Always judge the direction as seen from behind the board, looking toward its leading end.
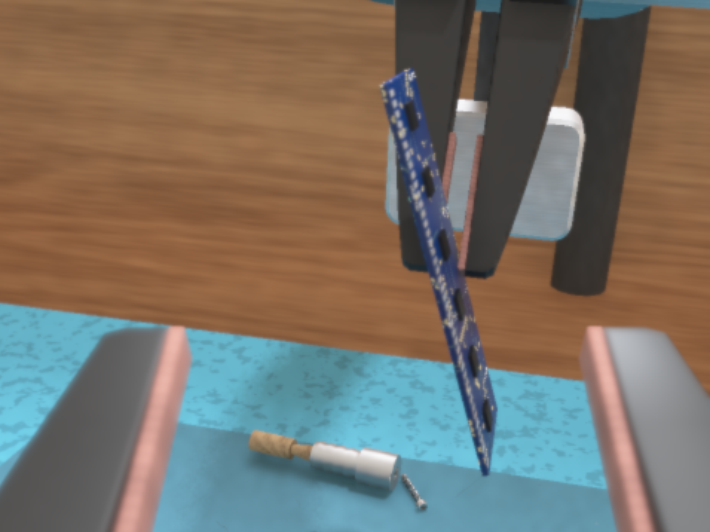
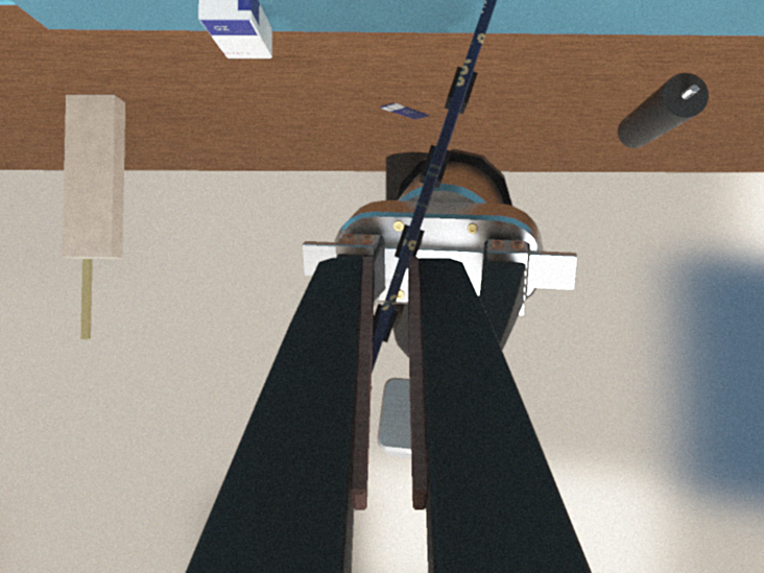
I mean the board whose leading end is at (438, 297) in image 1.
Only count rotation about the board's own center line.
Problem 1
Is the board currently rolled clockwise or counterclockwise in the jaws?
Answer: clockwise
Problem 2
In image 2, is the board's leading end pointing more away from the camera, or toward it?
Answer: away
